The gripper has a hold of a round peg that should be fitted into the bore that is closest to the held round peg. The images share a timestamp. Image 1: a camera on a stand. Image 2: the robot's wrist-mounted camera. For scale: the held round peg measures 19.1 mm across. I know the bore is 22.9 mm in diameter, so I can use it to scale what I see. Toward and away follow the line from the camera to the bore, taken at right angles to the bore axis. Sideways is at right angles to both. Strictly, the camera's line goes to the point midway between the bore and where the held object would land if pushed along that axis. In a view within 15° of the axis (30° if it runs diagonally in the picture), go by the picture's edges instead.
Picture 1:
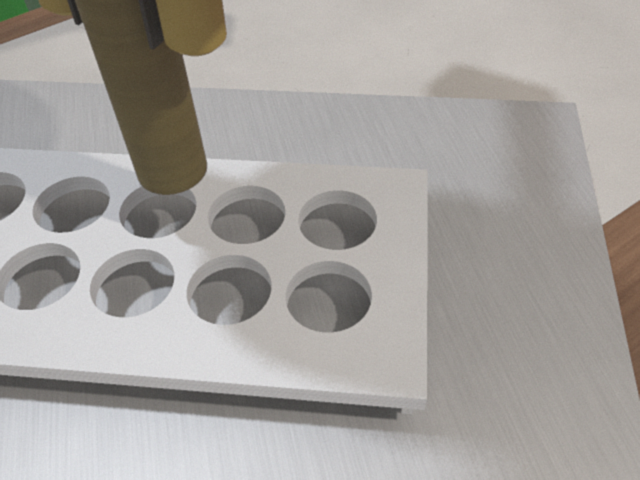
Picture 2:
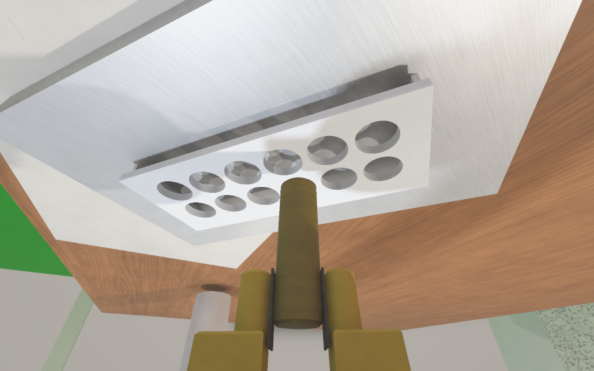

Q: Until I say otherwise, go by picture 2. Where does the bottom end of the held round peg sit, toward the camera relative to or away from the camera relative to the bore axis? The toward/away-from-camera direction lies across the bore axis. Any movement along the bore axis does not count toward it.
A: Toward
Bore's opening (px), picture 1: (157, 208)
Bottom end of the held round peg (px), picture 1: (173, 172)
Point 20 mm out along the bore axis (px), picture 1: (141, 159)
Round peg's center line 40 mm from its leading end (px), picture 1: (136, 45)
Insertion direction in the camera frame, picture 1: [0.03, 0.63, 0.77]
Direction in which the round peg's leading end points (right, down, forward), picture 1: [0.03, 0.63, 0.77]
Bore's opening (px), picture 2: (282, 163)
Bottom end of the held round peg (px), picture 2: (298, 186)
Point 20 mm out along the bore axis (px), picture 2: (281, 191)
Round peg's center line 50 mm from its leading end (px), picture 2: (297, 284)
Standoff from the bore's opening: 18.0 mm
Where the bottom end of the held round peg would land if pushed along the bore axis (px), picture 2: (298, 161)
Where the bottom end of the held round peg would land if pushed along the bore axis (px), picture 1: (185, 216)
